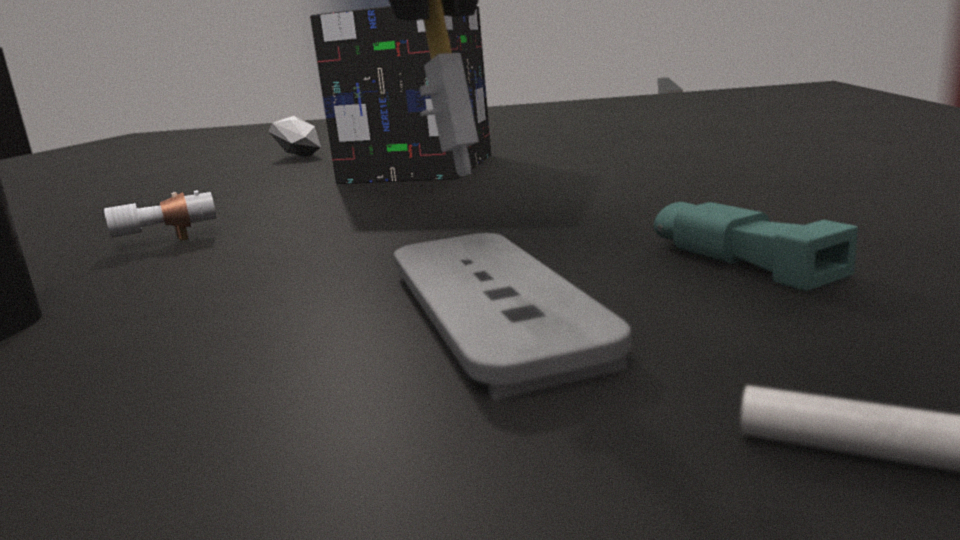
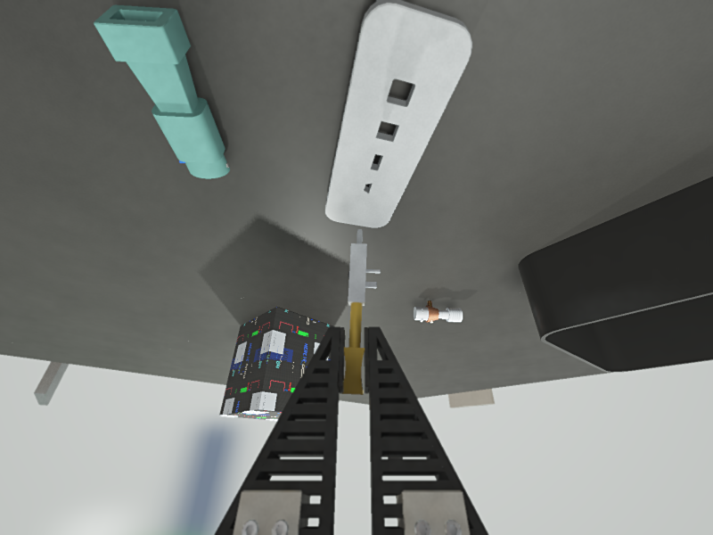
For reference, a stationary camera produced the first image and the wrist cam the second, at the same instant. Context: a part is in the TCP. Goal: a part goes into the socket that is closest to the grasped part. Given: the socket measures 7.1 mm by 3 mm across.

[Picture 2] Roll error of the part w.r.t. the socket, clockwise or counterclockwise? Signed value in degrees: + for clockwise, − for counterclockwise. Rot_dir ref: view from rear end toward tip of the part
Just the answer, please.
-13.5
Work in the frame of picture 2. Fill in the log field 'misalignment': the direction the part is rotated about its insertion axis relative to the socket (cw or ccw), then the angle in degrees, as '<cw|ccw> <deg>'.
ccw 13.5
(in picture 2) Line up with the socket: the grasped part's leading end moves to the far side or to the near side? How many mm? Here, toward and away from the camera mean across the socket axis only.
2.4 mm to the near side
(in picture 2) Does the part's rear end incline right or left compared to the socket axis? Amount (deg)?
1.8° left
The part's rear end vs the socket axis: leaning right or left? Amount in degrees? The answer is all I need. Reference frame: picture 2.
1.8° left
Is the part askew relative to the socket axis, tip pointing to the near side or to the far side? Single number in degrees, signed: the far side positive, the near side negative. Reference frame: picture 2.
-16.3
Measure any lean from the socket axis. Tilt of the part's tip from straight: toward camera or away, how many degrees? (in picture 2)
Toward, 16.3°
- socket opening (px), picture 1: [467, 261]
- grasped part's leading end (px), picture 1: [465, 174]
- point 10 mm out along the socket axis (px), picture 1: [464, 229]
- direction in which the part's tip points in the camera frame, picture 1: [0.20, 0.98, 0.05]
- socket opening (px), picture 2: [367, 188]
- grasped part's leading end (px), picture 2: [359, 230]
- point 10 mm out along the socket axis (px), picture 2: [367, 202]
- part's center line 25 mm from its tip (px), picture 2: [357, 282]
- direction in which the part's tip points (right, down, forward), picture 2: [0.04, -0.97, 0.26]
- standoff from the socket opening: 25.7 mm
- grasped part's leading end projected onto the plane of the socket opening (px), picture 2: [360, 191]
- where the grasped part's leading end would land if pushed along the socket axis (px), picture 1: [473, 257]
